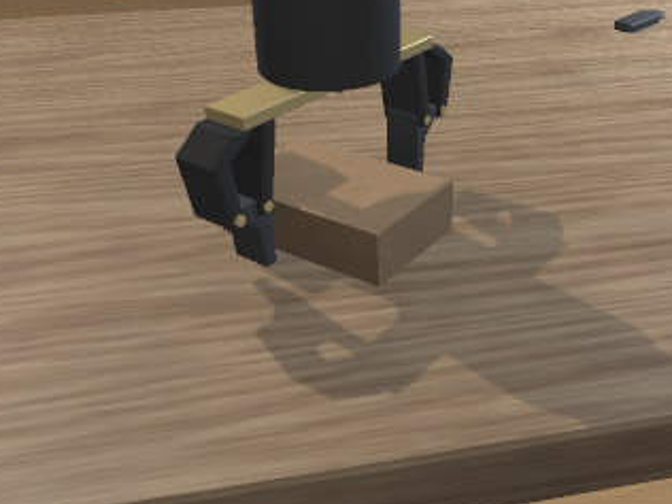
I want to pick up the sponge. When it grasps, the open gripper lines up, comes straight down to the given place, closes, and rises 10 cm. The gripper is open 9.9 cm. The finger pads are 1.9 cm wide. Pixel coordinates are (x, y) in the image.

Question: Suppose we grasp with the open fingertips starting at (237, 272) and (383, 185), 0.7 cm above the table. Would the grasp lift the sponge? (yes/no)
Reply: yes
